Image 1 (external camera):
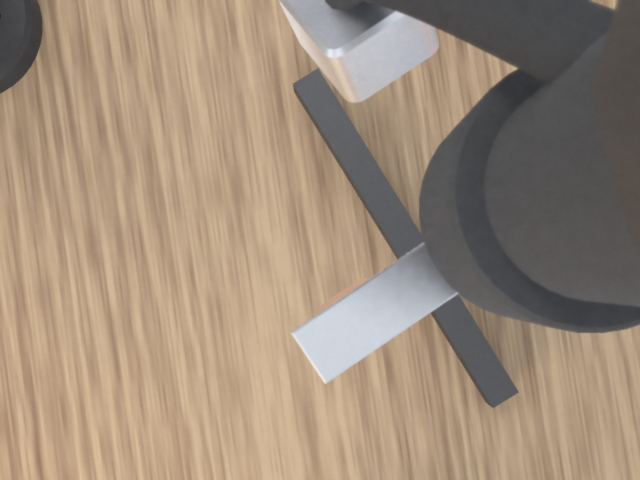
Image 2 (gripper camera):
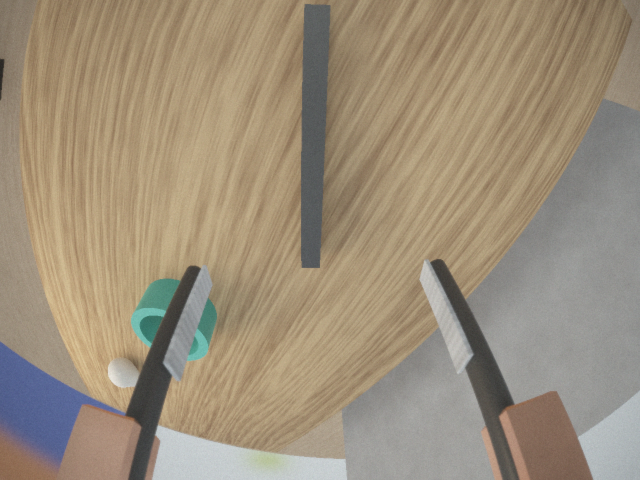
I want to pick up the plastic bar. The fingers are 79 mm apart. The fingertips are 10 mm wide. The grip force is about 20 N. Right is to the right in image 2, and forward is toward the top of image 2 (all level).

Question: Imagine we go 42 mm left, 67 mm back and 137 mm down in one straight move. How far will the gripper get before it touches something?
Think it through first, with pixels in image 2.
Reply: Path of the gripper's tip: [315, 273] to [266, 231]
Height above the table: 151 mm to 14 mm
After 151 mm, a finger hits the plastic bar at [314, 226].
Answer: About 151 mm
